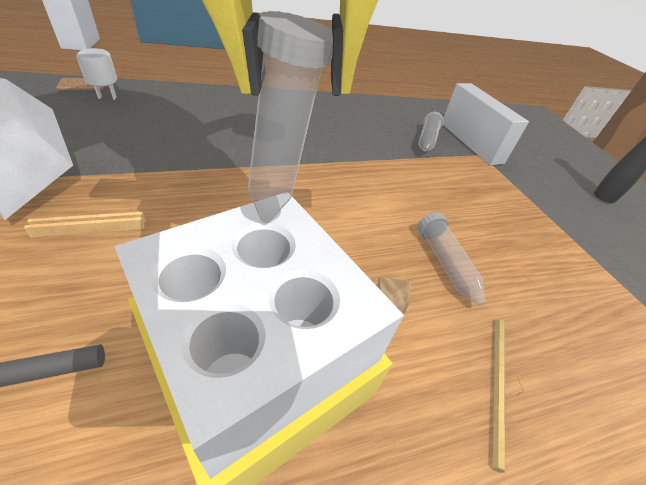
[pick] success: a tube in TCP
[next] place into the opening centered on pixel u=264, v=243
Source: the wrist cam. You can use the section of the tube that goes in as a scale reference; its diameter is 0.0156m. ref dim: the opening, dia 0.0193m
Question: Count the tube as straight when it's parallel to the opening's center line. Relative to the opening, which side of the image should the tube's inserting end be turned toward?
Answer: Right
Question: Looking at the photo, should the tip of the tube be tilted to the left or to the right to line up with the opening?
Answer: To the right.
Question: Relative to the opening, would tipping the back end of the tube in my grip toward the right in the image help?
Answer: No
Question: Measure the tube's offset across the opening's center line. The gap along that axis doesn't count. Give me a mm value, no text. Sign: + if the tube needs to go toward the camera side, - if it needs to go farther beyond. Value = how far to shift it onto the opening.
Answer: 11.4
